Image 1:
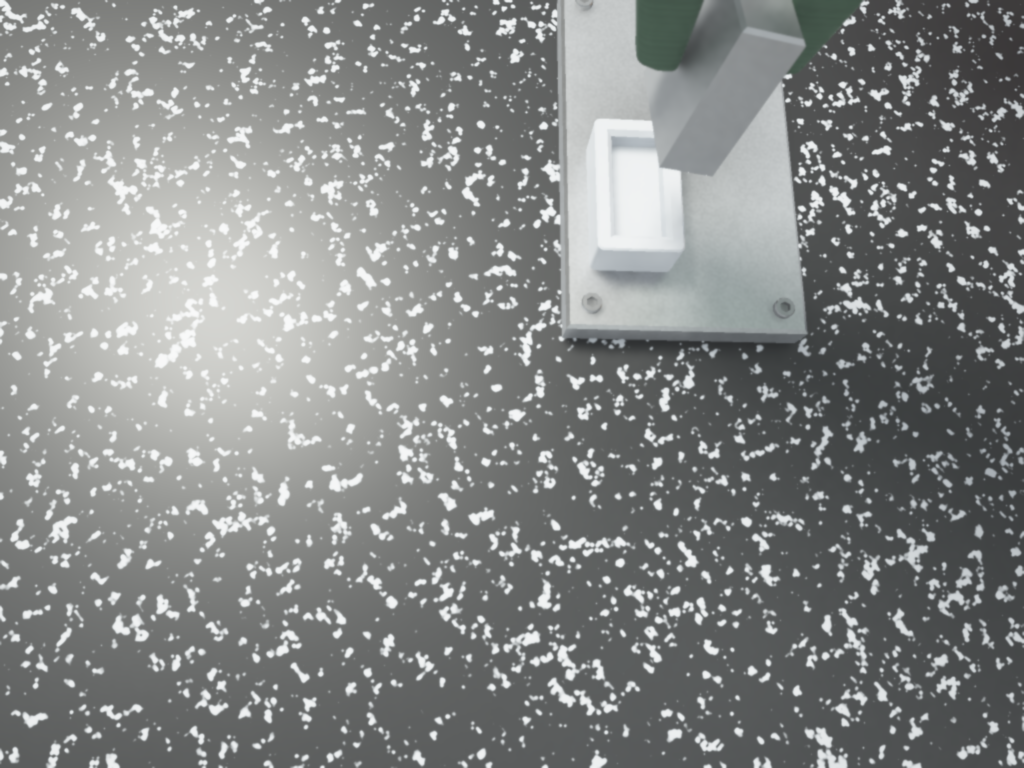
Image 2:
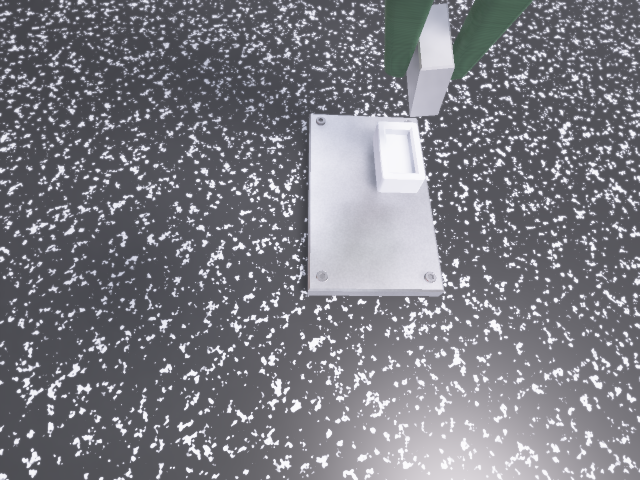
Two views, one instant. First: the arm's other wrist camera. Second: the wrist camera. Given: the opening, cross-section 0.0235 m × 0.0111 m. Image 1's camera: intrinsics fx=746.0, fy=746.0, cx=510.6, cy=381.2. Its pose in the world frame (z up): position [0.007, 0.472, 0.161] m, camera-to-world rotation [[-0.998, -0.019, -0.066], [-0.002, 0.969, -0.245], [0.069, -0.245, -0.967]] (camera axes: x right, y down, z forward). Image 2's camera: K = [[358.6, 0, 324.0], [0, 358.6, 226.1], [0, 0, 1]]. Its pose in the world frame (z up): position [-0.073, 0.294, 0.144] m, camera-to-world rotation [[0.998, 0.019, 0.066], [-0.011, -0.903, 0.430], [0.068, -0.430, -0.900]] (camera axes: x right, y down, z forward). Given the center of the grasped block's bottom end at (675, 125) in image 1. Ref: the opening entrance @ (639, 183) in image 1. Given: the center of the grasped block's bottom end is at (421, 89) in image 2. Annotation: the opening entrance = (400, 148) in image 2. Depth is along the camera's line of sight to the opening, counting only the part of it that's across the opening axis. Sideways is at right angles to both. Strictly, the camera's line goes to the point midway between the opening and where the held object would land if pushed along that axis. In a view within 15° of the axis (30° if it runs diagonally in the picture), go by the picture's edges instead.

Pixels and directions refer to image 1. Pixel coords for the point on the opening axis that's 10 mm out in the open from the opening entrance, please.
(651, 158)

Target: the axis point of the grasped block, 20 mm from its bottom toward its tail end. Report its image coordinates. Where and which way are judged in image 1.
(734, 28)

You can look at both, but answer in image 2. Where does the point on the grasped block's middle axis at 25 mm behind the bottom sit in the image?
(432, 41)

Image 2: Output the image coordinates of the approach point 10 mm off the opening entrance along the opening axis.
(406, 133)

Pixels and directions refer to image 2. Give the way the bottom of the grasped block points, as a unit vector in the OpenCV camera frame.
[0.12, 0.22, 0.97]

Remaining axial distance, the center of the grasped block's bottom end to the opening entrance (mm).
29 mm

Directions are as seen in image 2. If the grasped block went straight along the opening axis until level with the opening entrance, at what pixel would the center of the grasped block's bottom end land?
(400, 140)

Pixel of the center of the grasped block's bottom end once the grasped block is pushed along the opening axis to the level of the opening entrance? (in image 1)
(637, 204)

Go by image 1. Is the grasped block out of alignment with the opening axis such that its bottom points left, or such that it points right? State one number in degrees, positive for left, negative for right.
4

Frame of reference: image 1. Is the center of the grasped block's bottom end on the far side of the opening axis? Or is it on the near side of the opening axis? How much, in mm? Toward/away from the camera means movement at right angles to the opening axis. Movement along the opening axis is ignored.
near side, 5 mm

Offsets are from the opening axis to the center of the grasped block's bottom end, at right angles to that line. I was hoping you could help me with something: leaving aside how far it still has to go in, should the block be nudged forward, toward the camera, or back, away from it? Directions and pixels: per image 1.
back

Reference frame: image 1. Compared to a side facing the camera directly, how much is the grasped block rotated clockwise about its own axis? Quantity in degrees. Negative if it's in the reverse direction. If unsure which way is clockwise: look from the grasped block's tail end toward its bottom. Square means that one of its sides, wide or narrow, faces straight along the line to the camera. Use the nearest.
-30

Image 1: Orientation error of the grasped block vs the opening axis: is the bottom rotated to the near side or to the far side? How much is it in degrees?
near side, 16°

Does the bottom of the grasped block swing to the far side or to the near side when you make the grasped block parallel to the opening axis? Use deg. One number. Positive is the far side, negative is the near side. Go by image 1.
16
